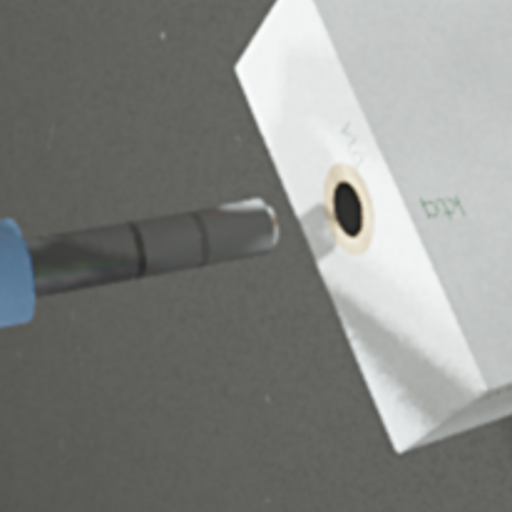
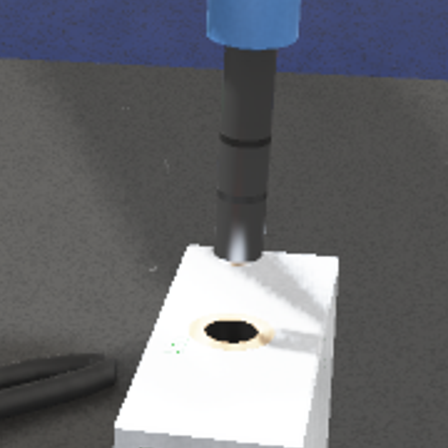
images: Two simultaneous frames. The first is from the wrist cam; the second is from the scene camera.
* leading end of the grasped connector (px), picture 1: (269, 225)
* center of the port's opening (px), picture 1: (348, 209)
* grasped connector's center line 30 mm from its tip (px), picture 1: (17, 270)
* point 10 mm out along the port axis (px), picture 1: (274, 224)
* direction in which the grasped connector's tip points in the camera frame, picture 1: [0.86, -0.09, 0.51]
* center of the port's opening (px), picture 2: (231, 331)
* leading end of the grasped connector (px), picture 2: (237, 258)
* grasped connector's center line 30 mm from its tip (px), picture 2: (252, 34)
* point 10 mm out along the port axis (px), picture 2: (233, 261)
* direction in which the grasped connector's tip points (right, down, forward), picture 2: [-0.02, 0.92, 0.40]
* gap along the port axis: 10.4 mm
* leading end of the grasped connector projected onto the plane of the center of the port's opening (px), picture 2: (234, 332)
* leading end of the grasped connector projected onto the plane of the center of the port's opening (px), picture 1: (345, 209)
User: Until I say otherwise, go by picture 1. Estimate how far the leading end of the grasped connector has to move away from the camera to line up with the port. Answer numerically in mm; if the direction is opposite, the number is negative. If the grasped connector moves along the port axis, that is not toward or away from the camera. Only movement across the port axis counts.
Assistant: -0.6
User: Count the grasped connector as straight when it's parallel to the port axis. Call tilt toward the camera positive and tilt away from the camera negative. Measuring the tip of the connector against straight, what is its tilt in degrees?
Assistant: +2°
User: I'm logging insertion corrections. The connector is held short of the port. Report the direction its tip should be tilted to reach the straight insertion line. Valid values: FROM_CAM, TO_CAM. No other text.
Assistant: FROM_CAM
